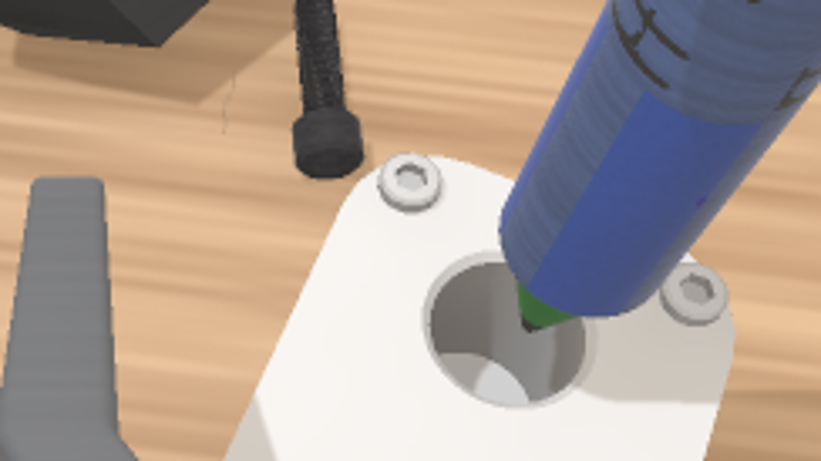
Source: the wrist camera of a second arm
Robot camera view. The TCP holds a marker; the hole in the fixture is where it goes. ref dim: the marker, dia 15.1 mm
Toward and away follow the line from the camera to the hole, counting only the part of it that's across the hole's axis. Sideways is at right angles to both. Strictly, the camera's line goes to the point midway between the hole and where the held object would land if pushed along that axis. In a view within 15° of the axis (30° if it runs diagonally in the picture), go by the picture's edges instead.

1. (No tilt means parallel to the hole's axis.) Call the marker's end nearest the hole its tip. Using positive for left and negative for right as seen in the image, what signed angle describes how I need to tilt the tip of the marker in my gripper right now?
-2°
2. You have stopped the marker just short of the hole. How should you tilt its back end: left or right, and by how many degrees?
Left, 2°
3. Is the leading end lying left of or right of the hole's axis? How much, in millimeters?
right, 1.6 mm
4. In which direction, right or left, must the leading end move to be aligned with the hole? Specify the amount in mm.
left, 1.6 mm
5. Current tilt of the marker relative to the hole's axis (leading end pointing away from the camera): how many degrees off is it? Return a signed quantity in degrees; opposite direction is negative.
1
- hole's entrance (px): (509, 327)
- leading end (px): (529, 325)
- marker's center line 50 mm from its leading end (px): (709, 41)
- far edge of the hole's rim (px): (541, 267)
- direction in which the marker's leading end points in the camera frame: [-0.04, 0.48, 0.88]
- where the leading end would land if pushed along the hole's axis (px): (526, 330)
